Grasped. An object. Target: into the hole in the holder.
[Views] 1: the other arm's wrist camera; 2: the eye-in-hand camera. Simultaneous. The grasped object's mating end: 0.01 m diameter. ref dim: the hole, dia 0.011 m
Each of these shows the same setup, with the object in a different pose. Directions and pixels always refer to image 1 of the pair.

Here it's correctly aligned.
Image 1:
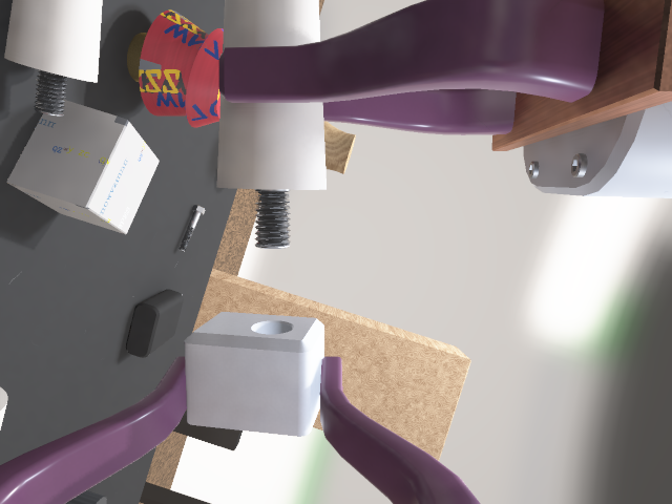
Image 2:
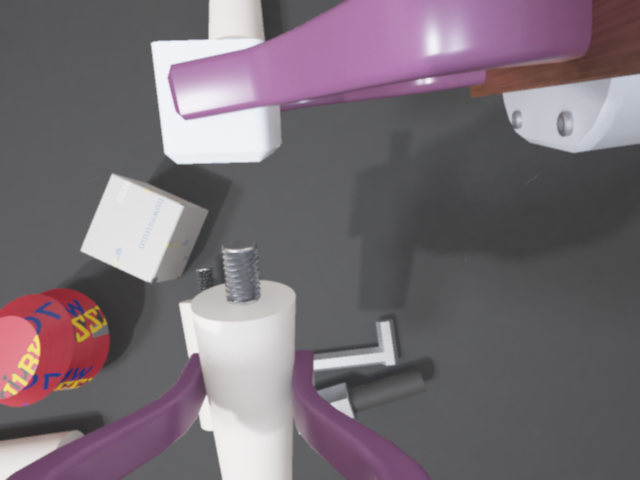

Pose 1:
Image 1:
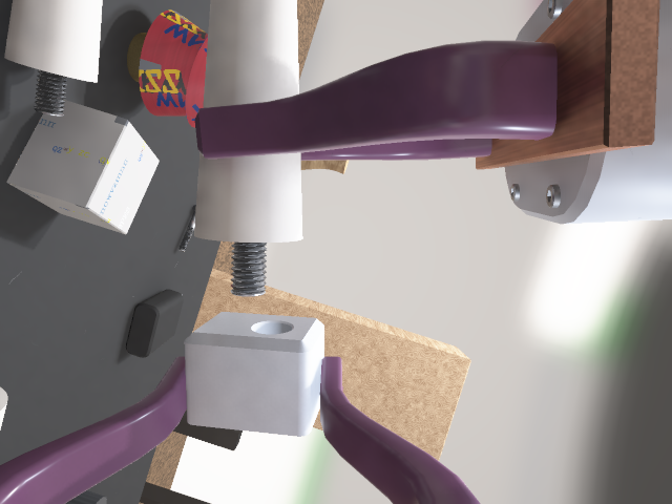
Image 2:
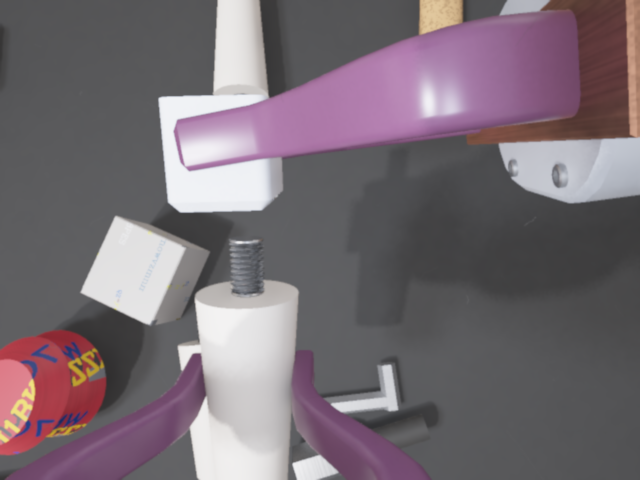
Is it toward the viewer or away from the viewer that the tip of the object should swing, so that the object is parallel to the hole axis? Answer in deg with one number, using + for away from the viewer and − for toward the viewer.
1.3

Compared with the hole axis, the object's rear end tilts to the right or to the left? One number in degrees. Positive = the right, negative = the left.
1.7
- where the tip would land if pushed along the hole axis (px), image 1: (248, 326)
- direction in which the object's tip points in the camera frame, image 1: [-0.05, 0.99, 0.13]
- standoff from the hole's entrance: 10 mm

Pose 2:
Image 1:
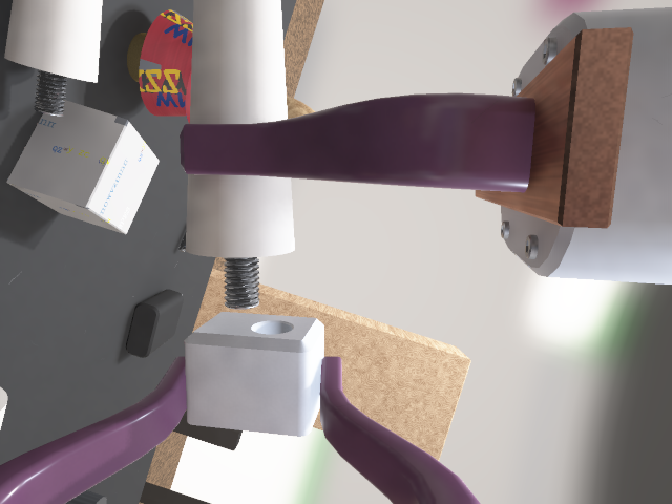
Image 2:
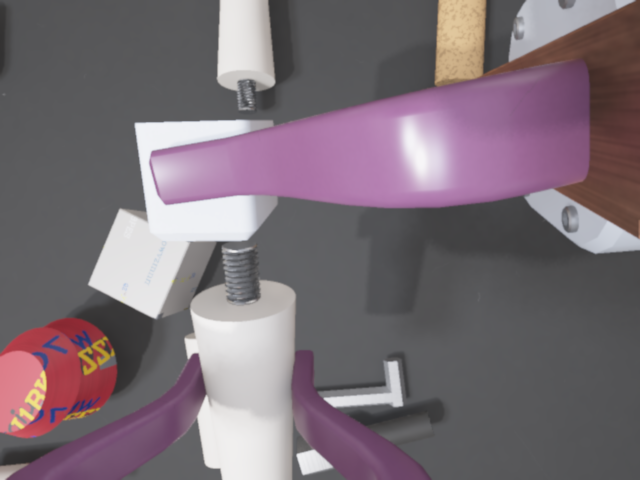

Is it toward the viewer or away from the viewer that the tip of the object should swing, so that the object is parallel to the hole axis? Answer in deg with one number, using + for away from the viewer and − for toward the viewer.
0.0

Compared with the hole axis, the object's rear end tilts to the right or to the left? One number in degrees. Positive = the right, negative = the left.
0.0
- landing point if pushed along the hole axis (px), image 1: (242, 327)
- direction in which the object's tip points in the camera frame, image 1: [-0.02, 0.99, 0.16]
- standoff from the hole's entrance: 7 mm

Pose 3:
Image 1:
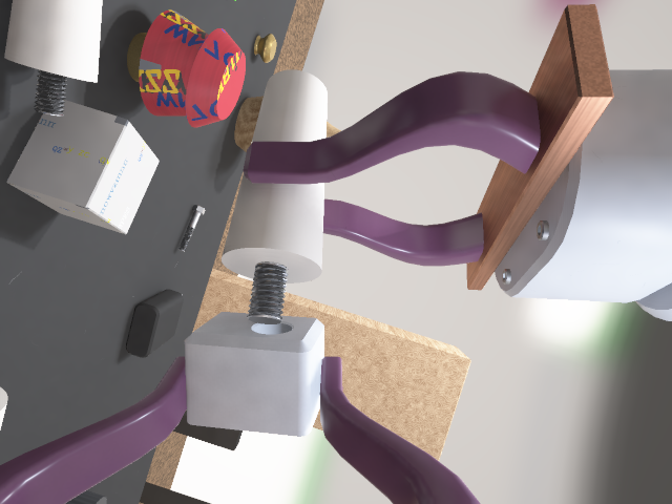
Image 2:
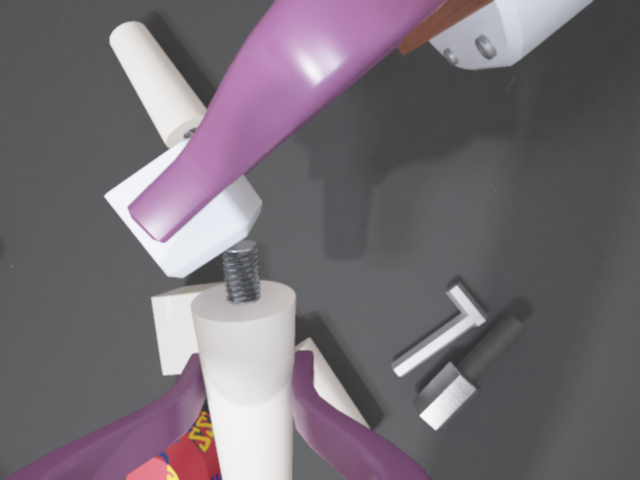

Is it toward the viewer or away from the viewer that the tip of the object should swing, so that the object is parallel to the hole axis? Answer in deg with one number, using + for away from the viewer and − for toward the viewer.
30.6

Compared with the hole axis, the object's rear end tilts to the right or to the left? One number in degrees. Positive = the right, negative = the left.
7.9
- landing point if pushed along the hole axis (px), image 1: (264, 329)
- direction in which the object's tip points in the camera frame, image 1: [-0.08, 0.92, -0.38]
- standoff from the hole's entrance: 3 mm
